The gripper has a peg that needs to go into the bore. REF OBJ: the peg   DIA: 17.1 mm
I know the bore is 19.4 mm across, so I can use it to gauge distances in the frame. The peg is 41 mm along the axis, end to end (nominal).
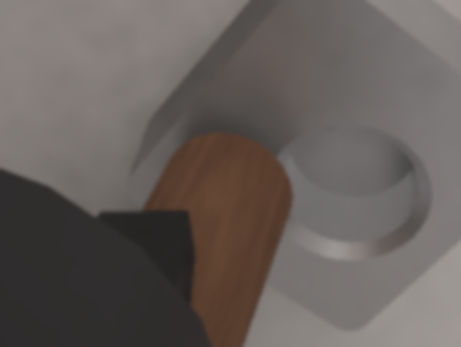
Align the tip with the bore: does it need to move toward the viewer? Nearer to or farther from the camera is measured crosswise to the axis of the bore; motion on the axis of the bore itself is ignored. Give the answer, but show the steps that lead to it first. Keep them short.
Tip at (231, 183), bore at (349, 195)
Gap along the axis ≈ 4.6 mm
Pushed straight in, it lands at (236, 164)
Its miss has a component of 12.9 px toward the viewer
Scale that way ≈ 5.98 px/mm
Offset = 12.9 / 5.98 = 2.2 mm
So: No
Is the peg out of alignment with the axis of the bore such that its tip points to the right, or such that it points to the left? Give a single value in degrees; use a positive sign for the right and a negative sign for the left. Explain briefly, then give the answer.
Tip at (231, 183)
10 mm back along its center line: (213, 224)
If it were straight, that would be at (221, 228)
The difference has a component of 8.3 px to the left
At about 8.08 px/mm, that's 8.3 / 8.08 = 1.0 mm
Its back end leans asin(1.0 / 10) = 6° that way, so its tip points to the right
So: 6
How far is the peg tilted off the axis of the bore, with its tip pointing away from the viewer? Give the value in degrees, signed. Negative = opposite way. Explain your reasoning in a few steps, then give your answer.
If it were straight, the peg would be seen about 36° from end-on
It's seen about 34° from end-on
Its back end leans 36 - 34 = 2° toward the viewer, so its tip points away from the viewer
So: 2
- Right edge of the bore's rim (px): (417, 206)
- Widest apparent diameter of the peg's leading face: 104 px
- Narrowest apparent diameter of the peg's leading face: 84 px
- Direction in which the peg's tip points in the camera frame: [0.09, -0.56, 0.82]
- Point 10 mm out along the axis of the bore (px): (345, 238)
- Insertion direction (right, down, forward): [-0.01, -0.61, 0.79]
